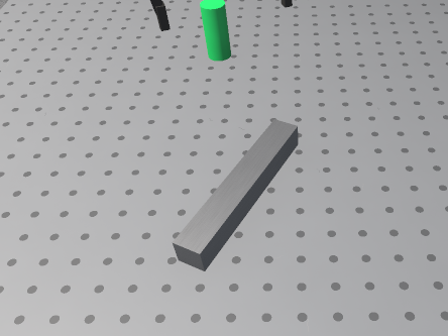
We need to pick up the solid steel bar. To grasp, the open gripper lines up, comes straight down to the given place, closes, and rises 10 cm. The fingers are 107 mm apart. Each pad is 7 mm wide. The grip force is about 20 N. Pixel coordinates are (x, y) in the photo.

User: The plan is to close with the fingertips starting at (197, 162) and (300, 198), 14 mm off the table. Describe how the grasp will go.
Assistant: It's held firmly, and lifts cleanly.
